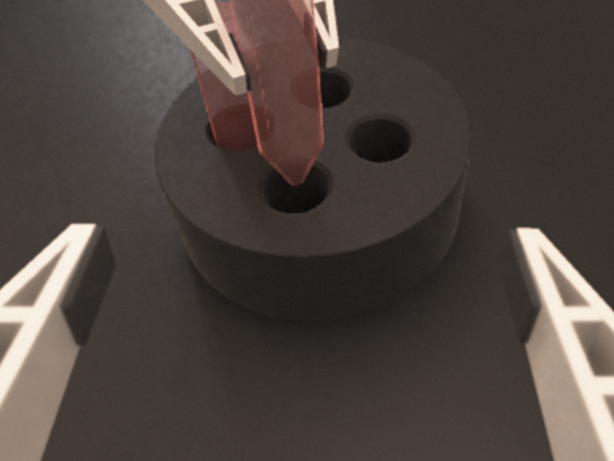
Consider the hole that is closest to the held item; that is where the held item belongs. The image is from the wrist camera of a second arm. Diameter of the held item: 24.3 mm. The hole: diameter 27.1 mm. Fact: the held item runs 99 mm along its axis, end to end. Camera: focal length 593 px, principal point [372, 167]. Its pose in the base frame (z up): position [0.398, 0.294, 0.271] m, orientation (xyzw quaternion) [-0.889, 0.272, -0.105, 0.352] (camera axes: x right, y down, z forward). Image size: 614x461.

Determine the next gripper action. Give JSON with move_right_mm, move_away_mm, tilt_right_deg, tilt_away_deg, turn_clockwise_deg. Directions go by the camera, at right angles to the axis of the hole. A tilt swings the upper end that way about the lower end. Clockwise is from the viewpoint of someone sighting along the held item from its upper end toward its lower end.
{"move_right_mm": -0.5, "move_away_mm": 0.3, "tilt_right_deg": -1, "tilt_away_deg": 1, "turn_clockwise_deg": 0}
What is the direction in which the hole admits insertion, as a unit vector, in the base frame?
[0.00, 0.00, -1.00]
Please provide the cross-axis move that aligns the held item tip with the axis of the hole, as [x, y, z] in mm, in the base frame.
[-0.4, 0.5, 0.0]
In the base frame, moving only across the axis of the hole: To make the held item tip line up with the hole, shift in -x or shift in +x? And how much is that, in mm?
0.4 mm -x
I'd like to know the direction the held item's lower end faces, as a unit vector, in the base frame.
[0.00, 0.03, -1.00]
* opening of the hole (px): [295, 184]
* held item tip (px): [296, 179]
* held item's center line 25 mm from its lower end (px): [290, 135]
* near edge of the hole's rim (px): [299, 210]
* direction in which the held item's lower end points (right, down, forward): [-0.01, 0.67, 0.75]
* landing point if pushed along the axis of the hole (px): [296, 185]
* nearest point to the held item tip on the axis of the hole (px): [294, 179]
